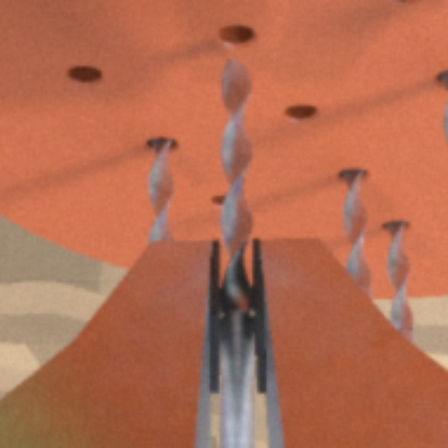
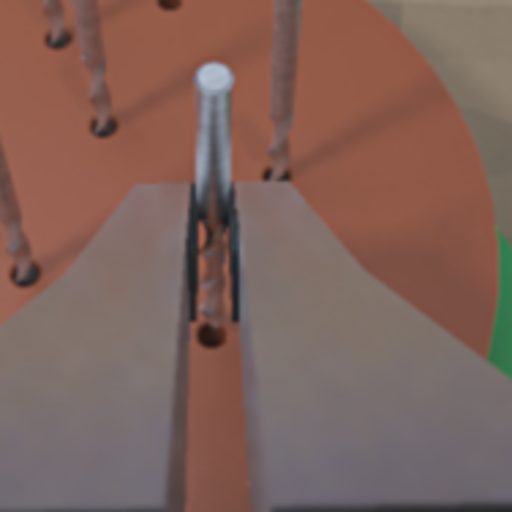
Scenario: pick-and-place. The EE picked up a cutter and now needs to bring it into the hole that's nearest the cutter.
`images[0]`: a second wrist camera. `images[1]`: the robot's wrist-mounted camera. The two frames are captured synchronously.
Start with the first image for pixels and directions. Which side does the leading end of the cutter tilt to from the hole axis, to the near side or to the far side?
Far side

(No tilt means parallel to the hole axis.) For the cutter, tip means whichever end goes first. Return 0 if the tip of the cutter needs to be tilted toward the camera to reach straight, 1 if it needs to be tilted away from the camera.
0
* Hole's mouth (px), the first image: (236, 36)
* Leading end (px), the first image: (236, 66)
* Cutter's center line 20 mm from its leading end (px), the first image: (237, 240)
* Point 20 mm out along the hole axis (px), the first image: (239, 216)
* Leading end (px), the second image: (211, 317)
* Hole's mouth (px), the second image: (211, 333)
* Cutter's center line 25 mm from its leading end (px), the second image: (212, 222)
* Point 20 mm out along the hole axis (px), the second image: (210, 249)
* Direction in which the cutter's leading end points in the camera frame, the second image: [-0.01, 0.46, 0.89]
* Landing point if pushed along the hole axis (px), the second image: (211, 329)
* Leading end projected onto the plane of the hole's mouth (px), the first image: (236, 40)

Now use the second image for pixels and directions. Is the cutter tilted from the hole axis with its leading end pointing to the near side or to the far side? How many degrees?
5.4° to the far side

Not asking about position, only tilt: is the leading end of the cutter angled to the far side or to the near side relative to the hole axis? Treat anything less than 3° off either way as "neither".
Far side
